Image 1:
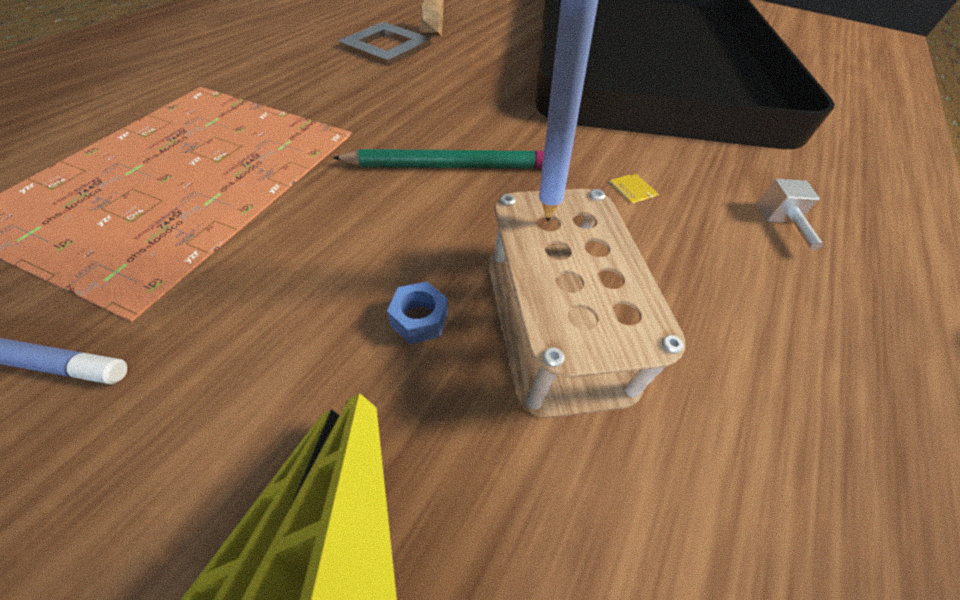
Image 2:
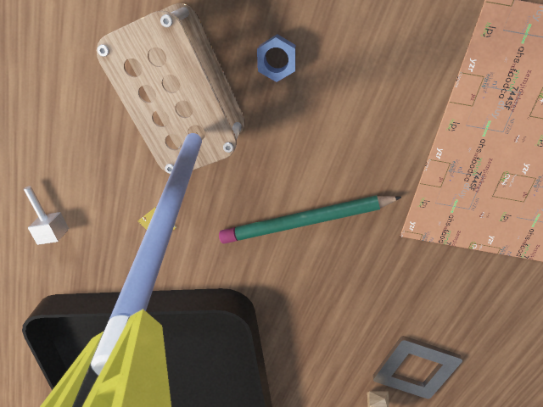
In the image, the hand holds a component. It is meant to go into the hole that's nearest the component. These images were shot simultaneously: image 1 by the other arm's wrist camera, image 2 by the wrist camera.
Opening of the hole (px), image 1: [548, 222]
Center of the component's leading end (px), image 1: [547, 220]
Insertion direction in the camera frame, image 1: [-0.04, 0.60, 0.80]
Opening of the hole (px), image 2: [196, 133]
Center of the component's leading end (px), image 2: [196, 133]
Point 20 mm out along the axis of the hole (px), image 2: [186, 148]
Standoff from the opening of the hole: 1.2 mm
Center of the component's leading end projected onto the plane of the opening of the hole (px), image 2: [197, 132]
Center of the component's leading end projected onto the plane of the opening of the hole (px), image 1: [547, 223]
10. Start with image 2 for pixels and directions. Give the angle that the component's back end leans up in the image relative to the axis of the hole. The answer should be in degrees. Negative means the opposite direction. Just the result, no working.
-2
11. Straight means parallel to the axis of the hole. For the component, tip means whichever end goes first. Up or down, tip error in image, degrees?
Up 2°
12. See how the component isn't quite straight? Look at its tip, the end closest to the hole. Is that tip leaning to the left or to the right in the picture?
Left
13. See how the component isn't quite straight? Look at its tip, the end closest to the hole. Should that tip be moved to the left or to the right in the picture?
Right
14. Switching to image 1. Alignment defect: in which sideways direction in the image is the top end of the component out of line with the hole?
Left
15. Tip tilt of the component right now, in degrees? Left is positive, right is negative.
-5°
